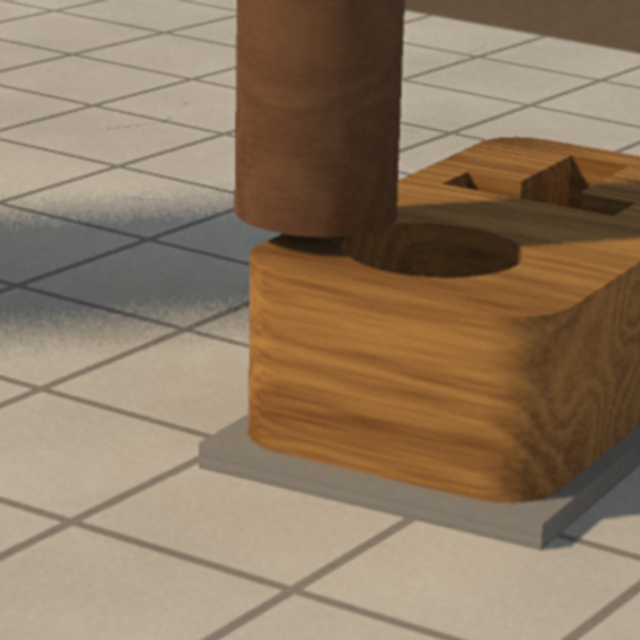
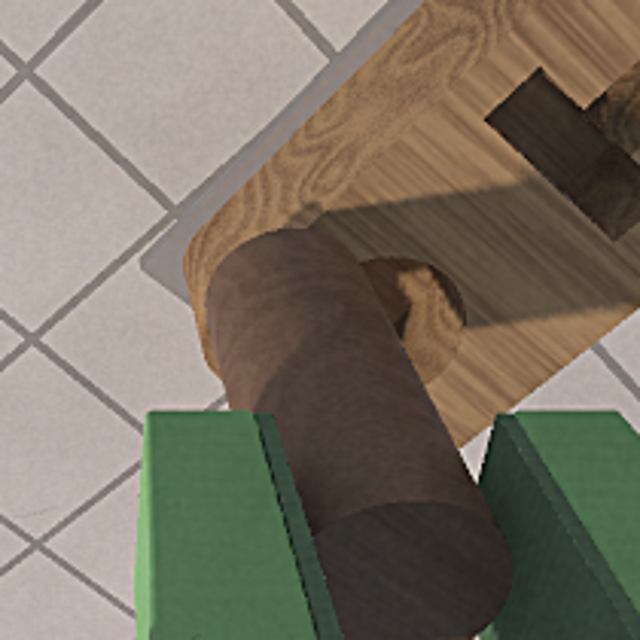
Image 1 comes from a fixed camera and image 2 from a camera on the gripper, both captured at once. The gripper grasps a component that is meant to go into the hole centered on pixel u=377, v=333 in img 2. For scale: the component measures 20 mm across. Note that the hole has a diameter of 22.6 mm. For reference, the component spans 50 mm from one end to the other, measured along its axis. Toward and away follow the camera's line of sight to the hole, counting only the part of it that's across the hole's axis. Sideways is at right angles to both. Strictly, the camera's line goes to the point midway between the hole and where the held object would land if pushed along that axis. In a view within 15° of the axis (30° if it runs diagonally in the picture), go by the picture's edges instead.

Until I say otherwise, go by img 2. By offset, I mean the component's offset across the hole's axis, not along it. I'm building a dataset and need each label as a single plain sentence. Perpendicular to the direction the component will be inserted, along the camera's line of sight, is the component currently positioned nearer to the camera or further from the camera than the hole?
It is positioned nearer to the camera.
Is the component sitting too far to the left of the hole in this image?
Yes
